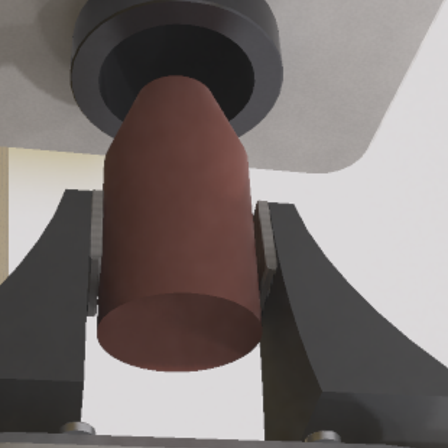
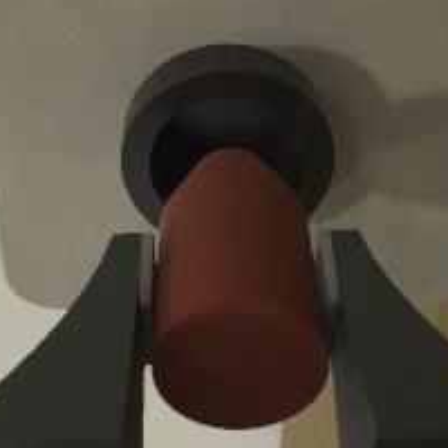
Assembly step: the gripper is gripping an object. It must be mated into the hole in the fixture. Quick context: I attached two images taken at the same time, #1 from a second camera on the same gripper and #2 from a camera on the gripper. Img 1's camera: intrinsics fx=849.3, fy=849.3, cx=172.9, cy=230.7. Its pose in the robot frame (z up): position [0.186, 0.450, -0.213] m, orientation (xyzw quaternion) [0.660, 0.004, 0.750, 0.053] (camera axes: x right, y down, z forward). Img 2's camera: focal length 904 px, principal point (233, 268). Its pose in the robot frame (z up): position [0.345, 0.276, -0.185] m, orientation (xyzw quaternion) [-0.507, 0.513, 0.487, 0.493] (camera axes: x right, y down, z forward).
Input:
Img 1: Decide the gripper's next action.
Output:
It's lined up and straight, so push it straight in.
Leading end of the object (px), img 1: (174, 103)
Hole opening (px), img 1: (176, 84)
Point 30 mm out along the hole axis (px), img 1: (179, 194)
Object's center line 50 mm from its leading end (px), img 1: (179, 308)
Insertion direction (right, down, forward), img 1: [-0.01, -0.82, 0.58]
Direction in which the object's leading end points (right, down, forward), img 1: [-0.01, -0.82, 0.58]
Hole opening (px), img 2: (227, 167)
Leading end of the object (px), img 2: (230, 181)
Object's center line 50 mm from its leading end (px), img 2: (239, 347)
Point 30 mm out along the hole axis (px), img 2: (232, 252)
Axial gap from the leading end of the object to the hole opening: 6 mm
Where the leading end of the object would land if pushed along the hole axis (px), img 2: (230, 167)
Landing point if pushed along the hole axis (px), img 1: (174, 84)
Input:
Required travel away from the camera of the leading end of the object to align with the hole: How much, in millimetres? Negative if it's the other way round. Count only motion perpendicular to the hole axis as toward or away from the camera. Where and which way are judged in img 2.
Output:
0
